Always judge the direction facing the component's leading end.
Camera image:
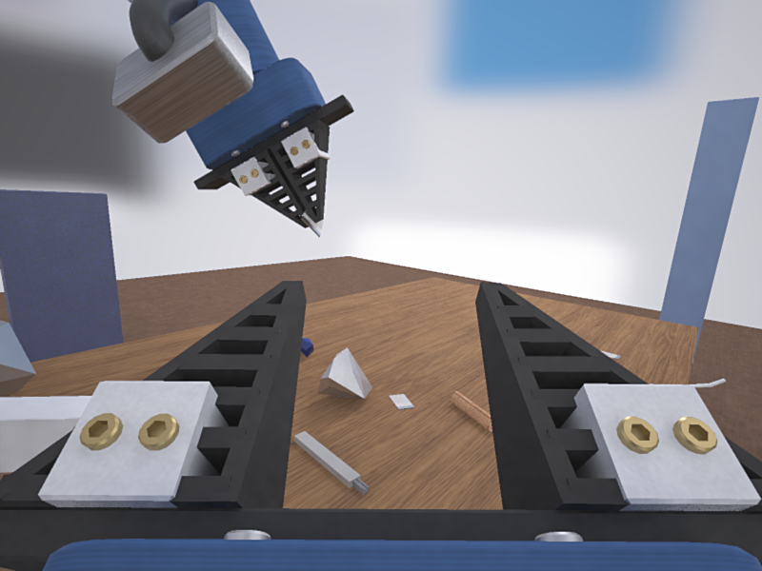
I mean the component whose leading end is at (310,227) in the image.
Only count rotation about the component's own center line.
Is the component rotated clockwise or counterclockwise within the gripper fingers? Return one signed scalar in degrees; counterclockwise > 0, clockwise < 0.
12

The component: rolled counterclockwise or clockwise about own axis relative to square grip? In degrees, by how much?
Counterclockwise, 12 degrees
